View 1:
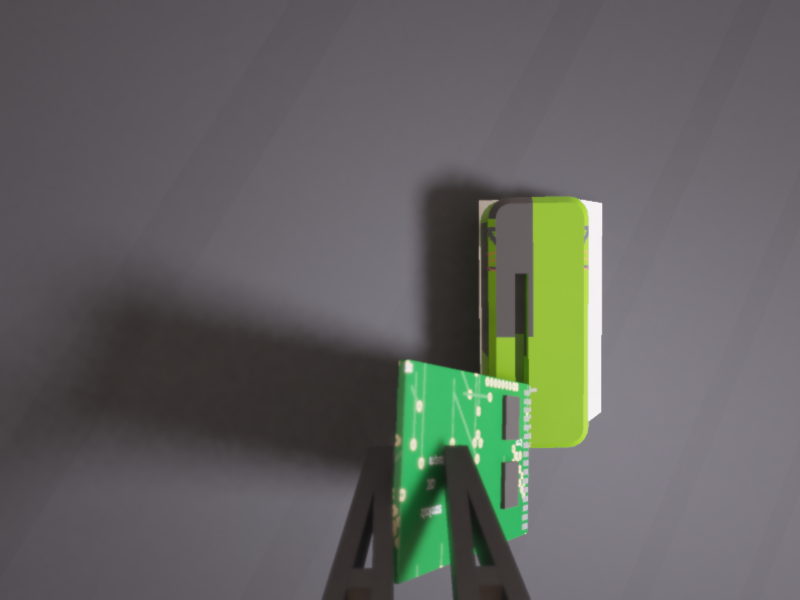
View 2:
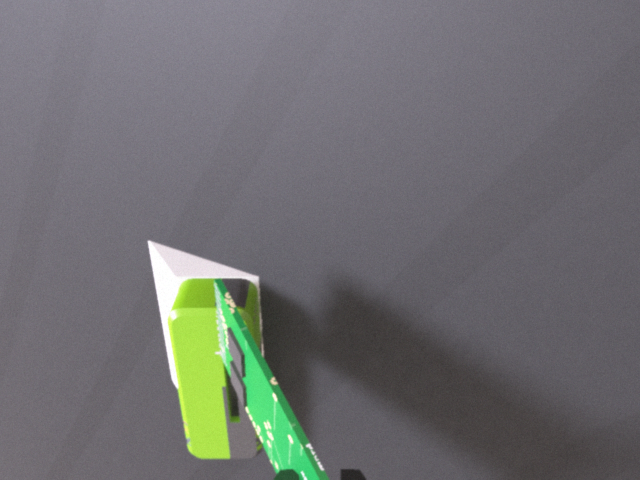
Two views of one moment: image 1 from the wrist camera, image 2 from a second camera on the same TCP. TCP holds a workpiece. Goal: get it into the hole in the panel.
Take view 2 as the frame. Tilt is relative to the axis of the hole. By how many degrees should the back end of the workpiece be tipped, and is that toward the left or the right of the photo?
31°, toward the left.
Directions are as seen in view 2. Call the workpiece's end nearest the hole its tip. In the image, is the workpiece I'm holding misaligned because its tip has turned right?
No
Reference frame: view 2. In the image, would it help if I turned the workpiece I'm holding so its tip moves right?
Yes
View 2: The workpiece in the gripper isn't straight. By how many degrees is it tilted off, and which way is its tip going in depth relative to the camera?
8°, tip toward the camera
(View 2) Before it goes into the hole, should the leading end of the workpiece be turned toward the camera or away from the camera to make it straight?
away
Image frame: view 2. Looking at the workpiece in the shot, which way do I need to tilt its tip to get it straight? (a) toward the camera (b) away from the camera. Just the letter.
b
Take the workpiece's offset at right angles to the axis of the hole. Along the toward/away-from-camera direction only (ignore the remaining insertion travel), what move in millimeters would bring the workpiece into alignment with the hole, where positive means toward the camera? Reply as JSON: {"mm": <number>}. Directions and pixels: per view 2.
{"mm": -24.4}
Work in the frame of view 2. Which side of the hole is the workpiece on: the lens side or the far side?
the lens side
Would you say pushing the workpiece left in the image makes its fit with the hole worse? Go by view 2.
Yes
